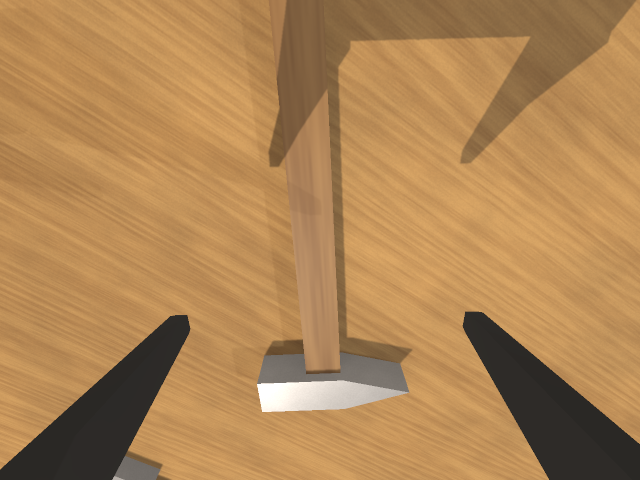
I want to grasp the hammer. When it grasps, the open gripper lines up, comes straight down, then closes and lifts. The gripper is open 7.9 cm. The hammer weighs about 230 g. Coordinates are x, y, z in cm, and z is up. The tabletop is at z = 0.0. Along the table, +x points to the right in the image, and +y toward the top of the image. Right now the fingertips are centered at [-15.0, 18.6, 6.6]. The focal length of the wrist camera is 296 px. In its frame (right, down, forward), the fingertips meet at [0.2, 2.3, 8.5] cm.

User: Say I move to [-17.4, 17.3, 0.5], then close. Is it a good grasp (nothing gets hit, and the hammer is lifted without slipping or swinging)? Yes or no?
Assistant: No
